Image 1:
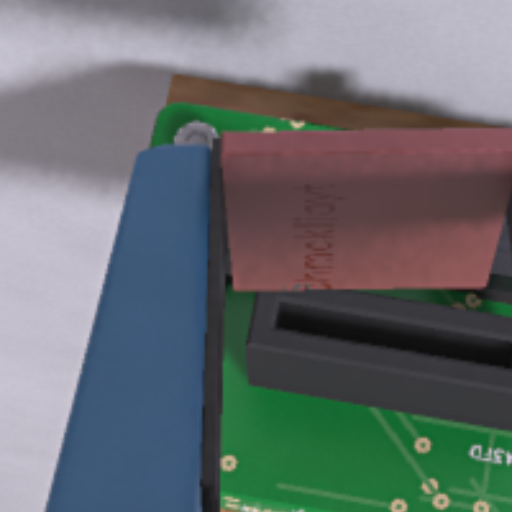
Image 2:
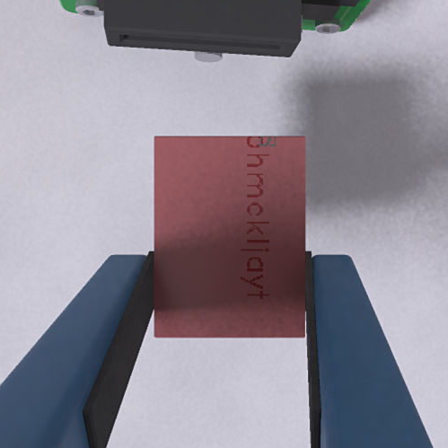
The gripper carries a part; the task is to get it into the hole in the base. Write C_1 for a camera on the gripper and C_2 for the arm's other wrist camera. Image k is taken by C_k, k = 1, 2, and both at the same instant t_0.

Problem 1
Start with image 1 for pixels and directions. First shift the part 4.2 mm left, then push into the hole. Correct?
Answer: No. That move goes the wrong way. Roll the part 11 deg clockwise, as seen from its tail end. Shift the part 4.2 mm right. Then push it straight in.
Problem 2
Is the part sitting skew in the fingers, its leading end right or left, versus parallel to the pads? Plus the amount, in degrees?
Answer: 0 deg
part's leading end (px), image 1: (359, 279)
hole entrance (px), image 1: (396, 333)
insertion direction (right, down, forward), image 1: [0.02, 0.36, 0.93]
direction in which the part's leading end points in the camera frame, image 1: [0.02, 0.36, 0.93]
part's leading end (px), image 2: (230, 137)
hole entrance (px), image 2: (203, 44)
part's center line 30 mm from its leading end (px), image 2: (230, 324)
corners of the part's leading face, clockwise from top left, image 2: (153, 135), (305, 135), (305, 138), (156, 138)
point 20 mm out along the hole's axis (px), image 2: (203, 170)
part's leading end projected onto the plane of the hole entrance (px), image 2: (230, 45)
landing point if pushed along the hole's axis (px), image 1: (355, 328)
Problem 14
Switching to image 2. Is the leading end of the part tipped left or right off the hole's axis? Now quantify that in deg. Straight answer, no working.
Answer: 0 deg
